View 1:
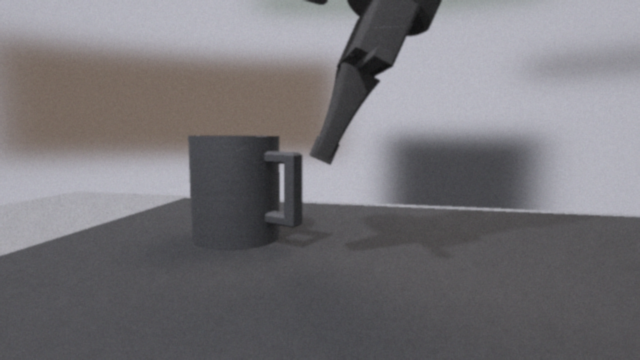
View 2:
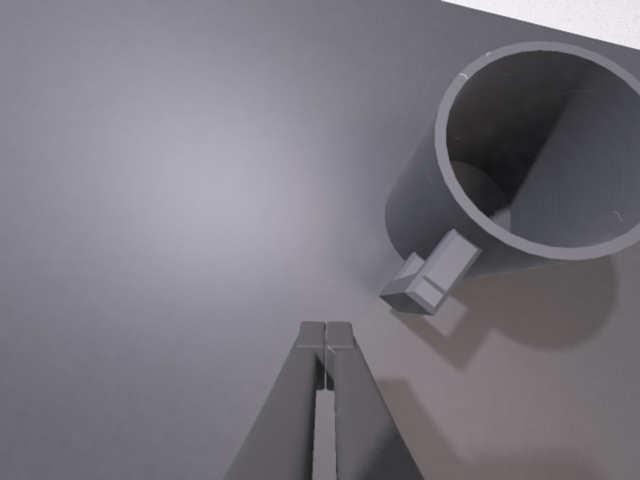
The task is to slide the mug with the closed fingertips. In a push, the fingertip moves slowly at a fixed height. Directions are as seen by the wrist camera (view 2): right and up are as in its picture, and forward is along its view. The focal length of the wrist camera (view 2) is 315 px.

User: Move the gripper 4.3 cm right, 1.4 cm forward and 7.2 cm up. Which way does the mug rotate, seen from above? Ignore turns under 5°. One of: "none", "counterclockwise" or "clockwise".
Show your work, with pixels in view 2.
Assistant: The push goes from (325, 341) to (440, 135).
In view 2, it goes mostly up.
The center of mass is at (471, 205). Projected to the push's height, it's at (514, 176).
The push's line passes left of the center of mass.
Pushing up, left of the center of mass, turns it clockwise.
Answer: clockwise
